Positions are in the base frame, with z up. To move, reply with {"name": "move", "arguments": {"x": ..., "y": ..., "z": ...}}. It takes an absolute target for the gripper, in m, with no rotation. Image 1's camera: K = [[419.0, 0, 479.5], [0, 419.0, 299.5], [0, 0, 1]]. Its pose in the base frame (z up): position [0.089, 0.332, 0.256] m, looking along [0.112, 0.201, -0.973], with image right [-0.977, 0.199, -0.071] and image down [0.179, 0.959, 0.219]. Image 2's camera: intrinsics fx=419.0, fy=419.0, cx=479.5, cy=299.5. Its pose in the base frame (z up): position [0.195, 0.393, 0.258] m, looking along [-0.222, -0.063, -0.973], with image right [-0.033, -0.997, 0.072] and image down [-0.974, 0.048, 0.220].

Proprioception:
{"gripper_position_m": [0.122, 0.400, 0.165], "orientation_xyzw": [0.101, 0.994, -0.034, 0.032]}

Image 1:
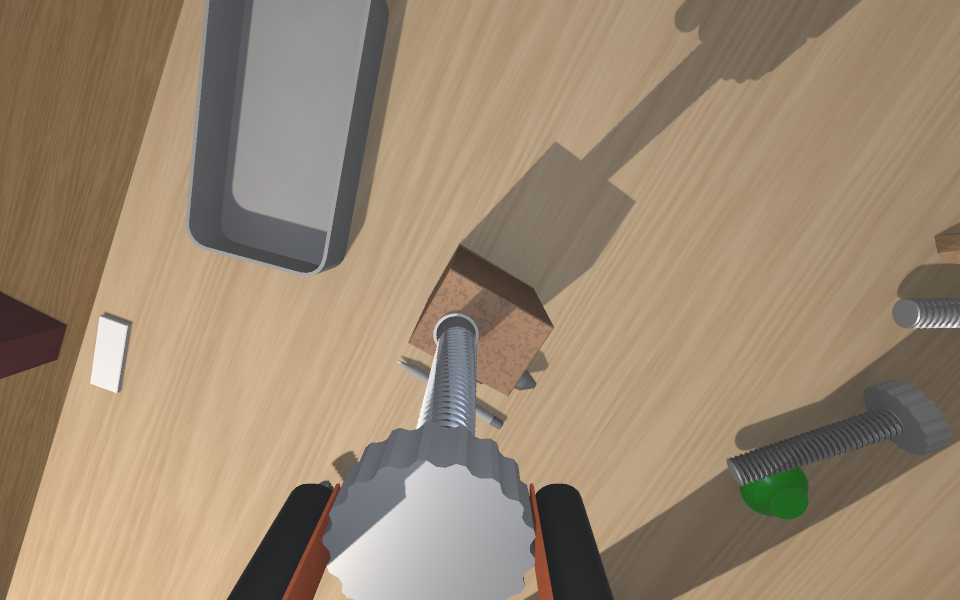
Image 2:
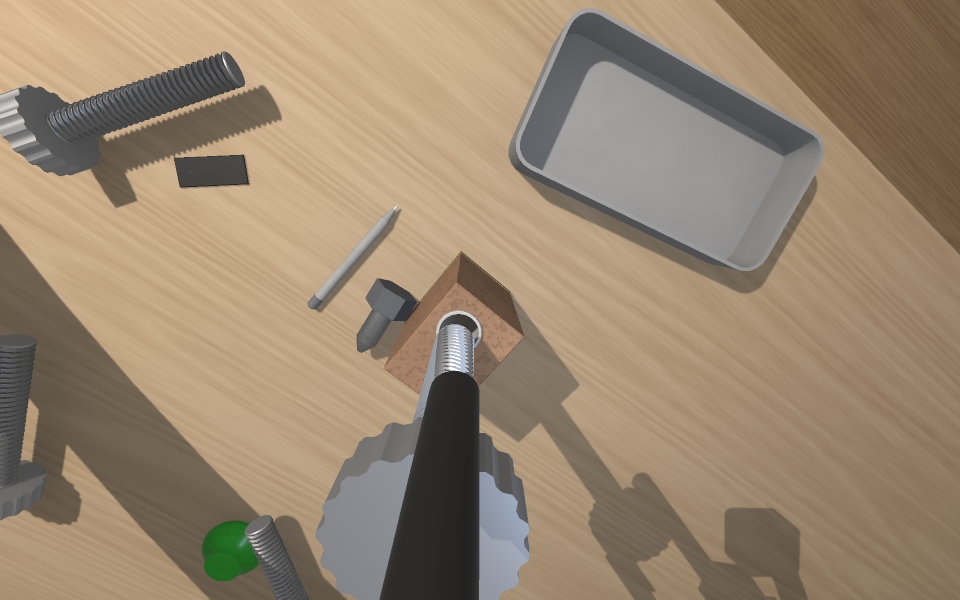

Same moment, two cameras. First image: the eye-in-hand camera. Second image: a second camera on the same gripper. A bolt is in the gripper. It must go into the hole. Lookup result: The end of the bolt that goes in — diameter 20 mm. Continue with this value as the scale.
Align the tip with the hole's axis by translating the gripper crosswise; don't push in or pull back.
{"name": "move", "arguments": {"x": 0.123, "y": 0.398, "z": 0.165}}
